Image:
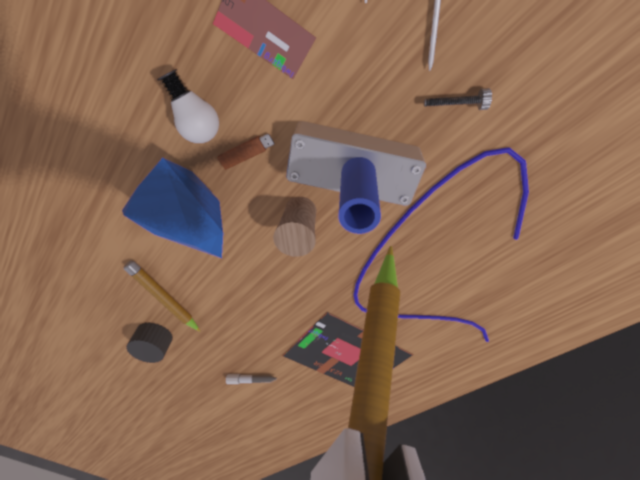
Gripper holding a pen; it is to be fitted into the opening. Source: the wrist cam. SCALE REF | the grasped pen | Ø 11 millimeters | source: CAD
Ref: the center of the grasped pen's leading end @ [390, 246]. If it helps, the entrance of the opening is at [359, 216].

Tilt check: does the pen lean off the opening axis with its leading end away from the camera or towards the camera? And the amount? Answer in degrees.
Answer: 15° towards
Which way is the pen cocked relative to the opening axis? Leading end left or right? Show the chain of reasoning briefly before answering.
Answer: Leading end at [390, 246]
50 mm back along its center line: [374, 375]
If it were straight, that would be at [405, 356]
The difference has a component of 32.4 px left
At about 3.42 px/mm, that's 32.4 / 3.42 = 9.5 mm
Its tail end leans asin(9.5 / 50) = 11° that way, so its leading end points right
=> right
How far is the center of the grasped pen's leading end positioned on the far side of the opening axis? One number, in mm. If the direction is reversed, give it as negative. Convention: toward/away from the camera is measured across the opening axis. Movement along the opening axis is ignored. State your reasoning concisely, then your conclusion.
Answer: Leading end at [390, 246], opening at [359, 216]
Gap along the axis ≈ 42.9 mm
Pushed straight in, it lands at [383, 192]
Its miss has a component of 22.0 px towards the camera
Scale that way ≈ 1.69 px/mm
Offset = 22.0 / 1.69 = 13.0 mm
=> -13.0
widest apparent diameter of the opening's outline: 31 px
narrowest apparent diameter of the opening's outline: 26 px
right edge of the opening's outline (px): [375, 215]
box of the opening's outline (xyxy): [344, 203, 375, 229]
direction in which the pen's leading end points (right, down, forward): [0.22, -0.79, 0.57]
